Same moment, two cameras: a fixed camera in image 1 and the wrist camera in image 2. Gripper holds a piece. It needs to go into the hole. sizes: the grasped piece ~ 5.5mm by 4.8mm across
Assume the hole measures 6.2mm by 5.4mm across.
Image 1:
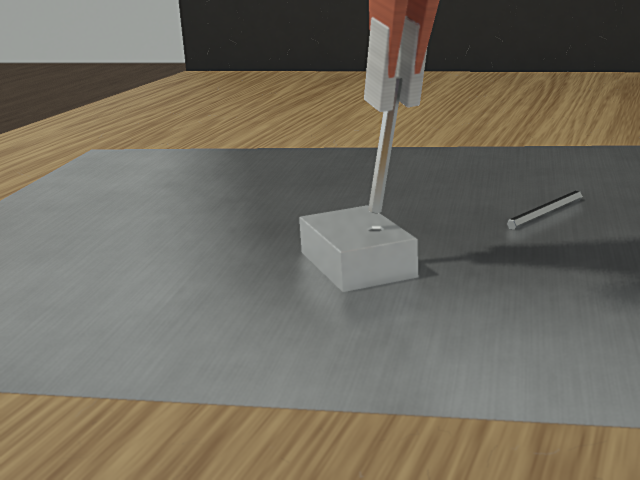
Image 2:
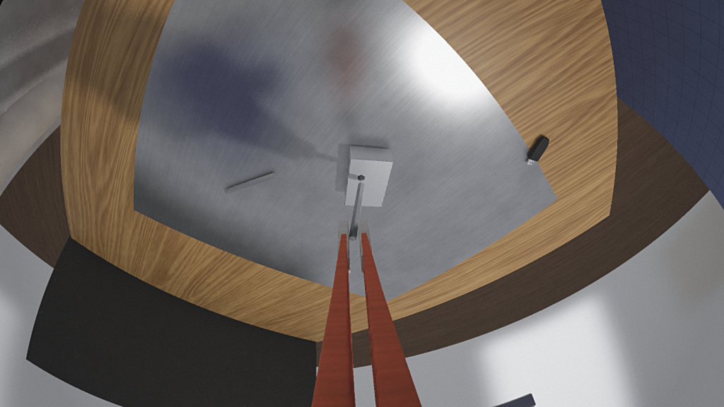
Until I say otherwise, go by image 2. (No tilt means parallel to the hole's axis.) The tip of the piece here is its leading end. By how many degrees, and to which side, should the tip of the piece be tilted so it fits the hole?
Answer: 9° to the left

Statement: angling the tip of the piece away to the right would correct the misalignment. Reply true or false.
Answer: false

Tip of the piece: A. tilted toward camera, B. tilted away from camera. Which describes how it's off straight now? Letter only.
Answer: B

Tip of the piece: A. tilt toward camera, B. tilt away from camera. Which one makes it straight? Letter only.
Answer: A
